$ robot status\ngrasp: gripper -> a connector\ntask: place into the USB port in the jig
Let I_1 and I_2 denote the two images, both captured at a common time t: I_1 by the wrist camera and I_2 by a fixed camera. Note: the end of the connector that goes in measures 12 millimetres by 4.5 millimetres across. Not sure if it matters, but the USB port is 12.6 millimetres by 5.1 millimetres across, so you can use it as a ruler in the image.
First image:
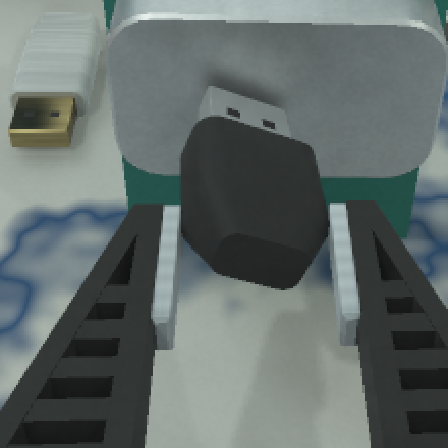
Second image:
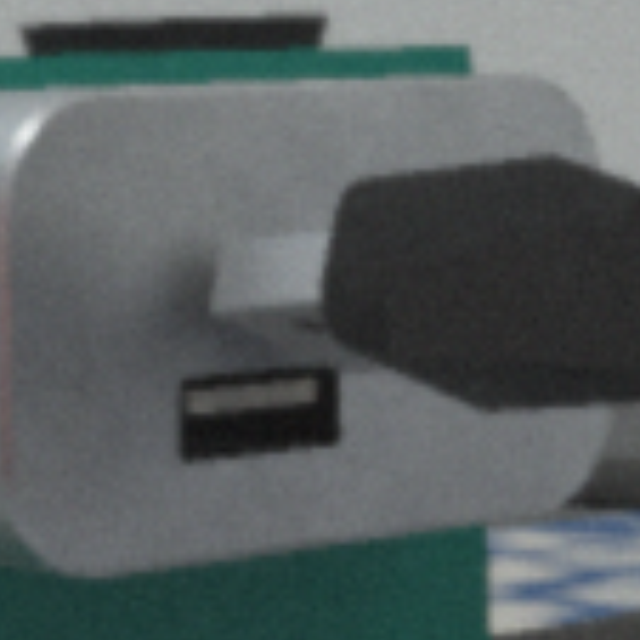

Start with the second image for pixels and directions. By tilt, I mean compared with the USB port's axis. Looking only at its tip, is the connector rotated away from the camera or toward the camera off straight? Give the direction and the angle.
Toward the camera, 4°
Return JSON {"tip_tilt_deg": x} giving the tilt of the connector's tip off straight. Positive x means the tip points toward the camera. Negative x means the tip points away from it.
{"tip_tilt_deg": 4}
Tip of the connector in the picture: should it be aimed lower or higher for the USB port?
higher
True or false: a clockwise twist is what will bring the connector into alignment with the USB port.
False
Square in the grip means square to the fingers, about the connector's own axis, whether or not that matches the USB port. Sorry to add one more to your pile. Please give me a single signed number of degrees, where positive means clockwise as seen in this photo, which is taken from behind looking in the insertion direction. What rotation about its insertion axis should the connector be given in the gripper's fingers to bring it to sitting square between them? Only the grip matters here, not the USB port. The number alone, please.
-23
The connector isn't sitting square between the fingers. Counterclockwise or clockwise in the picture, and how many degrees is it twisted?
Clockwise, 23°
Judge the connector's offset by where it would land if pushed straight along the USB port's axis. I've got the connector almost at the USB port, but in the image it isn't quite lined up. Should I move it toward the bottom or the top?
bottom
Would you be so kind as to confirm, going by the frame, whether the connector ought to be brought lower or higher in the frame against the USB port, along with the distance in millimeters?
Lower, 6 mm
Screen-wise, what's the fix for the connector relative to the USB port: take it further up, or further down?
Take it further down on the screen.
